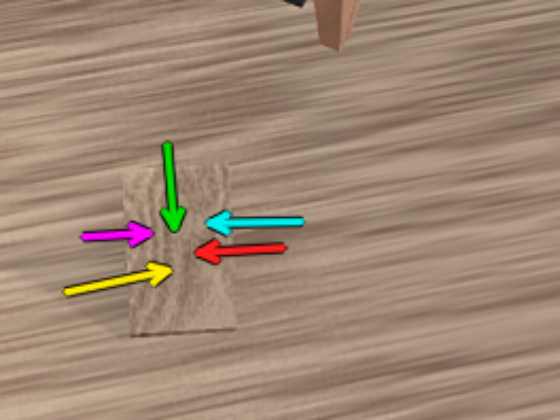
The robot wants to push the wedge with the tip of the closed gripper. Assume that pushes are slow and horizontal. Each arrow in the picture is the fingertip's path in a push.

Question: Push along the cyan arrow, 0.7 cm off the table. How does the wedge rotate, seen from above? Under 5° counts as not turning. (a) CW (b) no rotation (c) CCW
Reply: c
